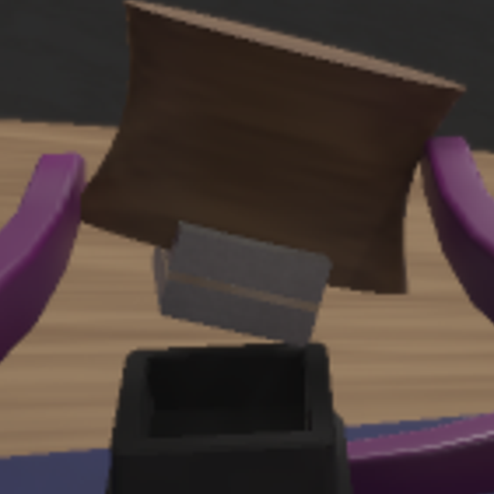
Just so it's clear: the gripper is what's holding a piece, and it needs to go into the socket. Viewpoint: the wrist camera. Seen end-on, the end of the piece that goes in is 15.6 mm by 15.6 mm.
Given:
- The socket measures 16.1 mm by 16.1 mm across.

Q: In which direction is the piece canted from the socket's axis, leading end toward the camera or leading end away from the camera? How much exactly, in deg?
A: toward, 7°
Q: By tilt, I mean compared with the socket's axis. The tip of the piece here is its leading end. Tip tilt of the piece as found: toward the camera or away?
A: As found, the tip is tilted 7° toward the camera.
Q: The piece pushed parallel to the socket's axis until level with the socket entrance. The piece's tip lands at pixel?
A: x=227, y=356
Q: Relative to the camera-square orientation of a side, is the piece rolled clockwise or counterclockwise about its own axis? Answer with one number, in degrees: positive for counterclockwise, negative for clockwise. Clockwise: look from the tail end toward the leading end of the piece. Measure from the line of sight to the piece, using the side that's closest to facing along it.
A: 10
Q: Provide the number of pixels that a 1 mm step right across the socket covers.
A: 10.0
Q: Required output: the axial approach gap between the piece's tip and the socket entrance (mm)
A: 6 mm
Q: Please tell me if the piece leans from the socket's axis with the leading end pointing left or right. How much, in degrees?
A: left, 18°
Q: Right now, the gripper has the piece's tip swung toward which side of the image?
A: Left
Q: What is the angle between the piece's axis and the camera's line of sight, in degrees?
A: 73°
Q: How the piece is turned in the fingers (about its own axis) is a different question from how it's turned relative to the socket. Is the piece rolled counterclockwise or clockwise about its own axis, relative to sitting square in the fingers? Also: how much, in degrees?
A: counterclockwise, 7°
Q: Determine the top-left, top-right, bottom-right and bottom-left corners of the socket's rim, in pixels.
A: x=149, y=358, x=303, y=351, x=308, y=428, x=138, y=437
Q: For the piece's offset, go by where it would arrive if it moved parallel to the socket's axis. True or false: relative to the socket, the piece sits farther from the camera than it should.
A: True
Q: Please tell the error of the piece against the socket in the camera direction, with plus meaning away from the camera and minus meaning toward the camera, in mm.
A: +8 mm
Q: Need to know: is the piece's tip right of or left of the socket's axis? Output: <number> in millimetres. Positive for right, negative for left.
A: 0
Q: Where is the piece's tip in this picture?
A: x=225, y=306
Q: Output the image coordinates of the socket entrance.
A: x=224, y=391
